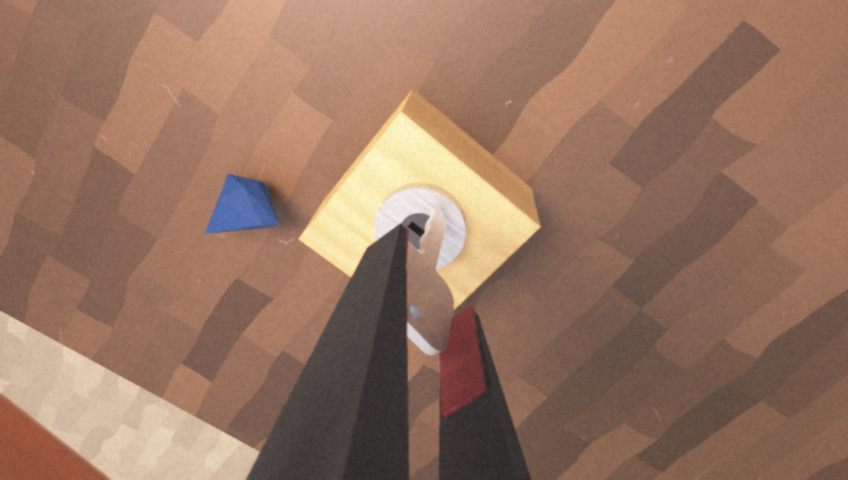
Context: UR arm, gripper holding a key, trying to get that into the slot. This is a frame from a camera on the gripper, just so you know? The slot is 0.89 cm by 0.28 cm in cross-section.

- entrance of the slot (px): x=419, y=231
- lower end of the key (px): x=438, y=210
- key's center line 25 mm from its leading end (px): x=426, y=253
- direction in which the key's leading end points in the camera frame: [0.16, -0.55, 0.82]
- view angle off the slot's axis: 26 deg
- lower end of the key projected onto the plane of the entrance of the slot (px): x=438, y=208
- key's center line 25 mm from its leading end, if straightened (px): x=433, y=243

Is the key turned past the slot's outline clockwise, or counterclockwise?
clockwise

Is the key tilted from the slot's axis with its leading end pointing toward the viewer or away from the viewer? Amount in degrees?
8 deg toward

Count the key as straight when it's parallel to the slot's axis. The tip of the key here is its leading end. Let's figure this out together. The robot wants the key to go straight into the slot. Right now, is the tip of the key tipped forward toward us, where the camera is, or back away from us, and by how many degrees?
Forward toward us, 8 degrees.

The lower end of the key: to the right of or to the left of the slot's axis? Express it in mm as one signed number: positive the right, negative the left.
4.9

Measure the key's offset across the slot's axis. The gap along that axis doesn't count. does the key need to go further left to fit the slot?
yes

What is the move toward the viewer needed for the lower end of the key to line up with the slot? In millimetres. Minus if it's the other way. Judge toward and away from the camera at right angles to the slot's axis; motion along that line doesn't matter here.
-9.6

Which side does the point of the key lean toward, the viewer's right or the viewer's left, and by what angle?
The viewer's right, 3°
